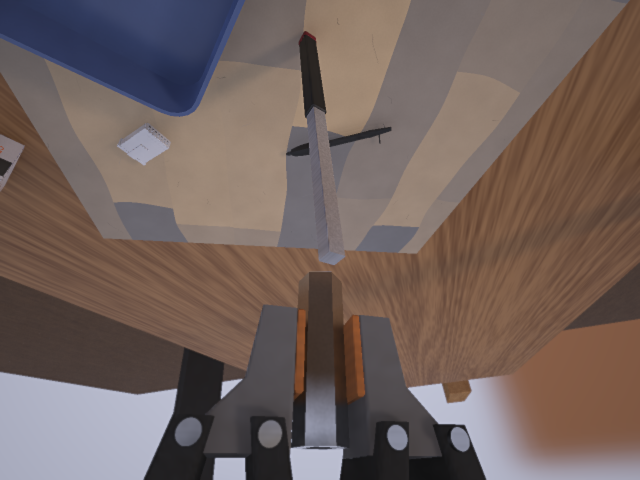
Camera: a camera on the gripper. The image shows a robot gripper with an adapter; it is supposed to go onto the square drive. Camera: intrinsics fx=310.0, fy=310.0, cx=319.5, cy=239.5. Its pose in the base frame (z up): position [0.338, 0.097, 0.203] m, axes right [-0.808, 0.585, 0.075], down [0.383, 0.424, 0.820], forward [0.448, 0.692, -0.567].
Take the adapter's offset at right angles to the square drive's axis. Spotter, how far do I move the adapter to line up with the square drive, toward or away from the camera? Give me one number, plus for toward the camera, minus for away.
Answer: +3.6 mm

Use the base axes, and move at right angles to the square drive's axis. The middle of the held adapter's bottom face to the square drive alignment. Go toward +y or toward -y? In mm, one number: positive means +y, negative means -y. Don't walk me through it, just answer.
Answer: -0.7

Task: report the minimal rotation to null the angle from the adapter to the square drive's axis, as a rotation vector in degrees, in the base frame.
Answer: [-5, -2, 0]

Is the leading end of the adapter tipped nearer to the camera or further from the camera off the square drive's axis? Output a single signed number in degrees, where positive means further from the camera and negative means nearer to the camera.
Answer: 3

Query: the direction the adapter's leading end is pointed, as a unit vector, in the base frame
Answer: [-0.03, 0.08, -1.00]

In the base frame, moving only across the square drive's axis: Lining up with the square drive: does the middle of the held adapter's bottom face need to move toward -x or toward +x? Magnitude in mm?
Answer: 5.7 mm -x

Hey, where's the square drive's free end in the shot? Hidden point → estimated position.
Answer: [332, 258]

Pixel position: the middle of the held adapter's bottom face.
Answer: [320, 280]

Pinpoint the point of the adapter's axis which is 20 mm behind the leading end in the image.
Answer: [320, 343]

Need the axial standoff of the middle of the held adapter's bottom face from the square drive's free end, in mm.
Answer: 5.6

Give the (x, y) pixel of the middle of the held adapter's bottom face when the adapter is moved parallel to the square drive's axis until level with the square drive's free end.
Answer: [318, 265]

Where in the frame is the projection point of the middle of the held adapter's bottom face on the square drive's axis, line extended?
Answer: [333, 274]
